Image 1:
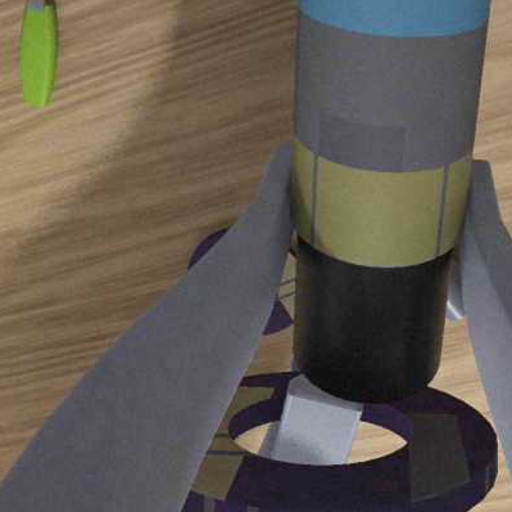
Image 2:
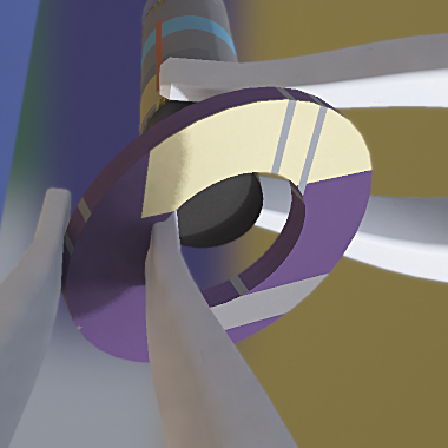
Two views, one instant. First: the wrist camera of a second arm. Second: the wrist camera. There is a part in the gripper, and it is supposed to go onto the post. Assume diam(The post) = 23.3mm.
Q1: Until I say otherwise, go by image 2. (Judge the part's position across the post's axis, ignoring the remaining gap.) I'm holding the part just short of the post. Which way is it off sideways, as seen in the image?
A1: Right.
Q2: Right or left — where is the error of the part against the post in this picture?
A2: Right
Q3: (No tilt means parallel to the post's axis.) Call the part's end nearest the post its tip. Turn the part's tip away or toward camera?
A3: away
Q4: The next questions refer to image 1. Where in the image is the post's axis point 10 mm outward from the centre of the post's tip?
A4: x=363, y=398
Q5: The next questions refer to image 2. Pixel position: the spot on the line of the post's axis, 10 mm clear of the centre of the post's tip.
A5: x=206, y=234
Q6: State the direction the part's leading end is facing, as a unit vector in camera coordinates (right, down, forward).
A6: [-0.35, -0.52, 0.78]
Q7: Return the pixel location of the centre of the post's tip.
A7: x=203, y=202
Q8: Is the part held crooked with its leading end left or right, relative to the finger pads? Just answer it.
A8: left
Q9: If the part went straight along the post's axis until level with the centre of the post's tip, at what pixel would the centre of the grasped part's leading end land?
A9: x=208, y=174
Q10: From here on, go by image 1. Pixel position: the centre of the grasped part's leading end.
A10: x=321, y=424
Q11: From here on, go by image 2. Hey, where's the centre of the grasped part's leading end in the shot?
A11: x=215, y=228
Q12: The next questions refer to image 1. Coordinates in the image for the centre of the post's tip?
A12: x=366, y=347
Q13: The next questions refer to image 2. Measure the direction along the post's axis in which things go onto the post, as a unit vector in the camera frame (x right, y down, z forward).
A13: [0.07, -0.48, 0.88]
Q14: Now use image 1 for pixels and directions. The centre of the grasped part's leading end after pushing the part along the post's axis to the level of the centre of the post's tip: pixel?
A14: x=325, y=344
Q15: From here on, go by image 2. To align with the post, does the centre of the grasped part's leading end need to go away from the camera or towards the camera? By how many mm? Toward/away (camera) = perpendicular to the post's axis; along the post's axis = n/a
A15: away, 6.3 mm
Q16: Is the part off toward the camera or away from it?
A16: toward
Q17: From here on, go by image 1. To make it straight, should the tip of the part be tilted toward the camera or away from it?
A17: The tip should be tilted 25° toward the camera.
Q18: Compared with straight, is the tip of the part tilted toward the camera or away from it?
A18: The tip is tilted 25° away from the camera.
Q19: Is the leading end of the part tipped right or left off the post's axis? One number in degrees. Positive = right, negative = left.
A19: -3
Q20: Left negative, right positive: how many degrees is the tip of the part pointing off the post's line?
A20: -3°
